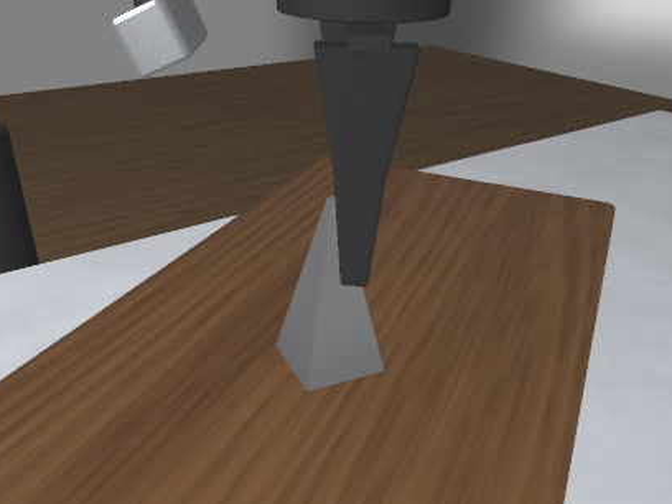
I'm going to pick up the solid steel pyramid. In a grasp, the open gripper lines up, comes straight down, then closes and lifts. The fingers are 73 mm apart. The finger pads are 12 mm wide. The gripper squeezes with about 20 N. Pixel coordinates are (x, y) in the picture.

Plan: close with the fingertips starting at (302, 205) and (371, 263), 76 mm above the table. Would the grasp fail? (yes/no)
no
